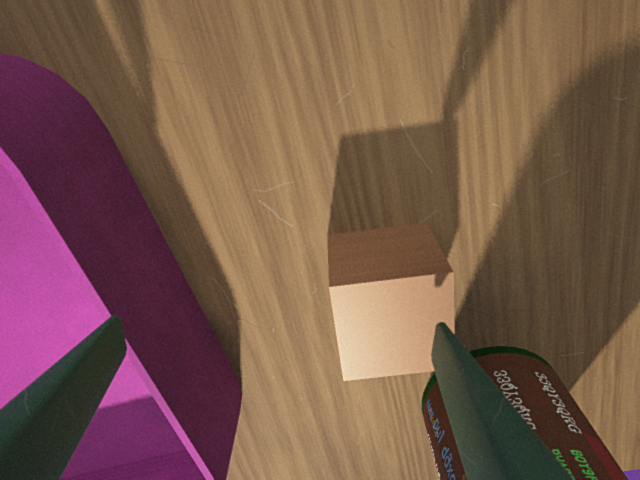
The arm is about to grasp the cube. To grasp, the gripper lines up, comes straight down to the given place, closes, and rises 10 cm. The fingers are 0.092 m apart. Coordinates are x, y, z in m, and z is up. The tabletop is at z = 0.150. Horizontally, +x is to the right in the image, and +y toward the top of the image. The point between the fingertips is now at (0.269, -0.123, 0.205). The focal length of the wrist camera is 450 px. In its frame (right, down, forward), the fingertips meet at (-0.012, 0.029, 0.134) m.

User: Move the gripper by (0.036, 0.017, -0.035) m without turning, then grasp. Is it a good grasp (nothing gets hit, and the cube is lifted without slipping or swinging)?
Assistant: No.
